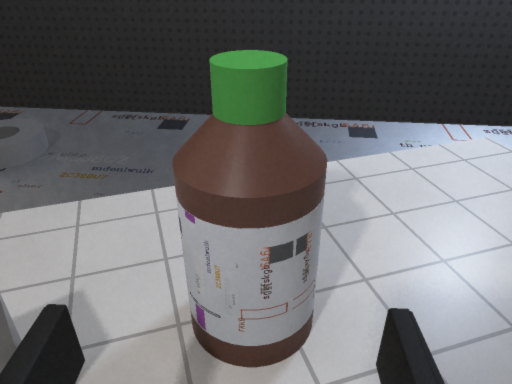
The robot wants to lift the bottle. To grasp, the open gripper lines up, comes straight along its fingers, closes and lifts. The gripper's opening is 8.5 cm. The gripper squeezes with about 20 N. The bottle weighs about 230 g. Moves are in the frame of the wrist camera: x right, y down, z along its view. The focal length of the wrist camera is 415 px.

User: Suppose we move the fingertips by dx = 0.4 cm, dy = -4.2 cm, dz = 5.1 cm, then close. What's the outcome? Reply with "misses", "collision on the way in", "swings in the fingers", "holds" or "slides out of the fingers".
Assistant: holds

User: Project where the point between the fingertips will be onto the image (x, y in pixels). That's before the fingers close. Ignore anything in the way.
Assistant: (246, 186)
